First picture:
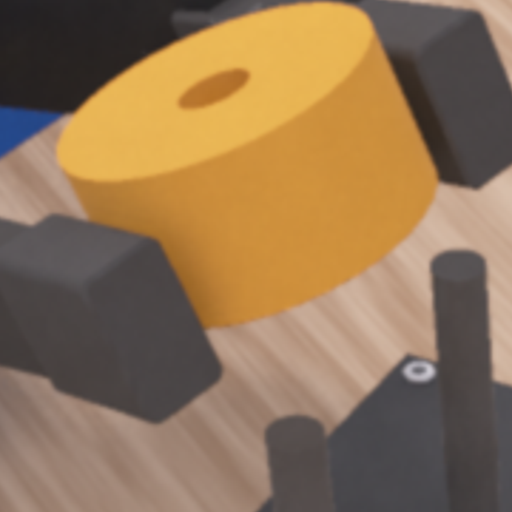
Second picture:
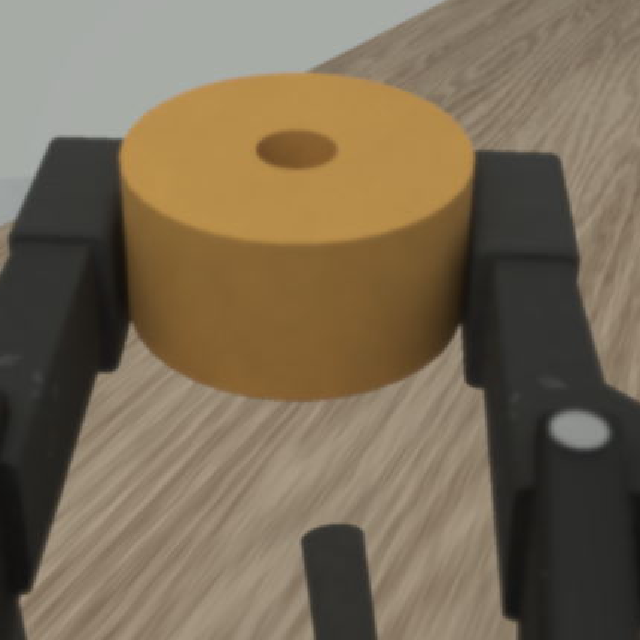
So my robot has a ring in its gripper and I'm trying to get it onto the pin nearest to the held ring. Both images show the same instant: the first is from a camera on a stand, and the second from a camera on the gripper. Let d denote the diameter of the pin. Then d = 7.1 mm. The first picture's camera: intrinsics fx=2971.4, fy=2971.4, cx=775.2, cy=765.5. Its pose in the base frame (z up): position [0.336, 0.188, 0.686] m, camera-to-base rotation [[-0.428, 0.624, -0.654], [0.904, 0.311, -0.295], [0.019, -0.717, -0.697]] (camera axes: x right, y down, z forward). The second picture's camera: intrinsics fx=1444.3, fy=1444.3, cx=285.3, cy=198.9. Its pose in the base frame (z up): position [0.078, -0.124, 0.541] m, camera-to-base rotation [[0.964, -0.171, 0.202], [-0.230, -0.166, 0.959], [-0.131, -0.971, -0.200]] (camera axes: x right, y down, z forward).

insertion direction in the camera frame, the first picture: [-0.02, 0.72, 0.70]
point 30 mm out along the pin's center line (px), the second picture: (297, 279)
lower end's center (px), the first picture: (285, 238)
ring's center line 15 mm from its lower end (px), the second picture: (296, 179)
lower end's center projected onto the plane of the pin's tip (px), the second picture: (327, 531)
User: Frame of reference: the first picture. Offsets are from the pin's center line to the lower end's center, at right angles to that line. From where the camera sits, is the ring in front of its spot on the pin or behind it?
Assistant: in front
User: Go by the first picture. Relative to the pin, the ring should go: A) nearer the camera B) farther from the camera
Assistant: B
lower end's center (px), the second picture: (296, 299)
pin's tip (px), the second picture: (332, 537)
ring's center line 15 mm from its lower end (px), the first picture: (228, 118)
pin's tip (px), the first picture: (294, 433)
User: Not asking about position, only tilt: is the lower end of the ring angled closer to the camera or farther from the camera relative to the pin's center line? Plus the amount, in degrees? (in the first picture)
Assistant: closer, 10°
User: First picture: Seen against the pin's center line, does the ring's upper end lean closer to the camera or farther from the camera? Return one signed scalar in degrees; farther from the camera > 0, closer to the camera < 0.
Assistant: 10
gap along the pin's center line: 27 mm
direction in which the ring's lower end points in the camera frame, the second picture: [0.00, 0.86, 0.51]
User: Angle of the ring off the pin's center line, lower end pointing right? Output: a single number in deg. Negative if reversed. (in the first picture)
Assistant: 18
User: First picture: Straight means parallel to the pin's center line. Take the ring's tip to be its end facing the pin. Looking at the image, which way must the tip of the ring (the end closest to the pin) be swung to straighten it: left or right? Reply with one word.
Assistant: left
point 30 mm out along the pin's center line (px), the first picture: (269, 215)
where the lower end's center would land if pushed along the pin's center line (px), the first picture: (307, 436)
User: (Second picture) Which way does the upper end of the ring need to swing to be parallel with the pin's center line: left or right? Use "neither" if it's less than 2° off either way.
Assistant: left
